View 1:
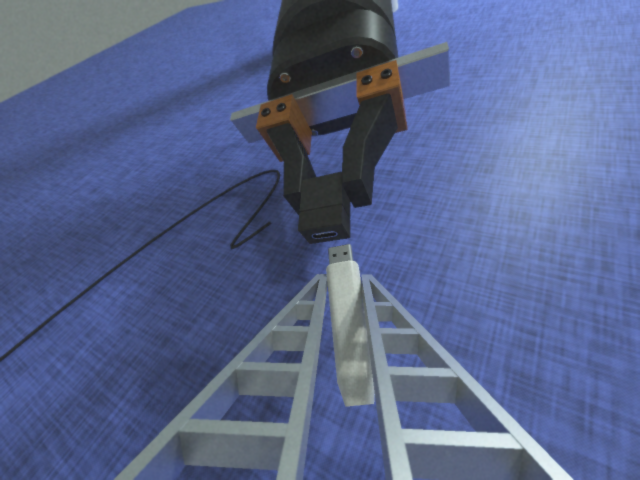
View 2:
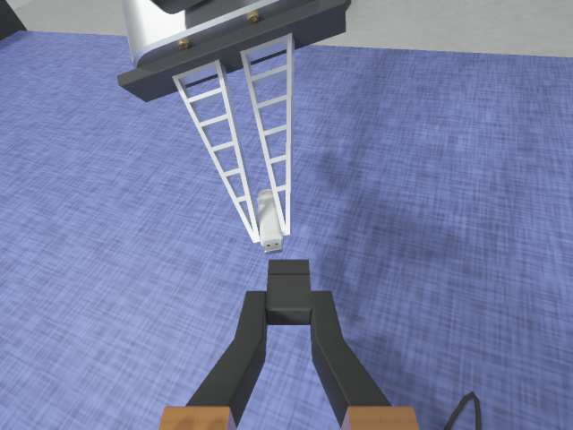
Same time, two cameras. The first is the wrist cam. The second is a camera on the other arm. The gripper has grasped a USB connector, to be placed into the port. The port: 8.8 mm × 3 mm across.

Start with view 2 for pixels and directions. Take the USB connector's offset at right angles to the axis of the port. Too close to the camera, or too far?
Too close.

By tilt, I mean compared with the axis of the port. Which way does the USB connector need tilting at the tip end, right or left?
Left

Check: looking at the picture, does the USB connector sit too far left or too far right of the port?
Too far left

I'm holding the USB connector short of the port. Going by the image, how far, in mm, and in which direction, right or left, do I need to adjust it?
6.6 mm, right

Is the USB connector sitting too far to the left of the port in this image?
Yes

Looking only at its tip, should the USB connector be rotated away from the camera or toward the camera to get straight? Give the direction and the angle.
Away from the camera, 3°
